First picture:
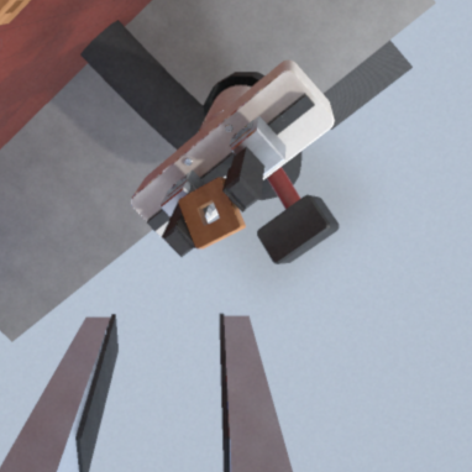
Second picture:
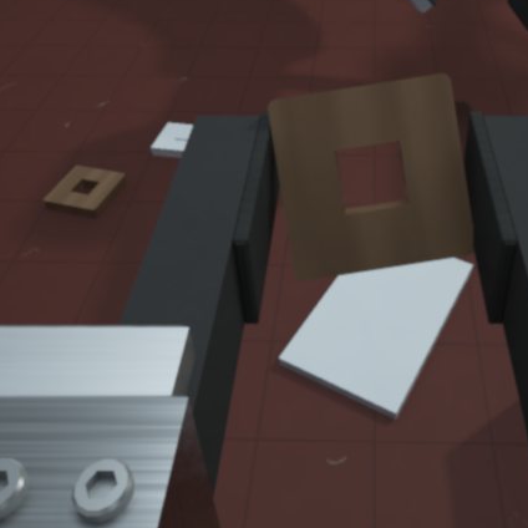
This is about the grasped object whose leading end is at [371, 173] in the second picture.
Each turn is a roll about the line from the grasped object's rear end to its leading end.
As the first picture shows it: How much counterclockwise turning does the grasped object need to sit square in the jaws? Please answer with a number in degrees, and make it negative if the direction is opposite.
9

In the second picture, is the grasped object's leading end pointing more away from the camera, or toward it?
Away

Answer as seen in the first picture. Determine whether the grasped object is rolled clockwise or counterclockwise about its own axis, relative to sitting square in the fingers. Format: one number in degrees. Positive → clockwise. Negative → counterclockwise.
9

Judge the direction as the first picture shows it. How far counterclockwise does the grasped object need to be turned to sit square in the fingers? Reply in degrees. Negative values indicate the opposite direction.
9

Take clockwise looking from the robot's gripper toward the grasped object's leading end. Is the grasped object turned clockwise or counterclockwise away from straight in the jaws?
Counterclockwise
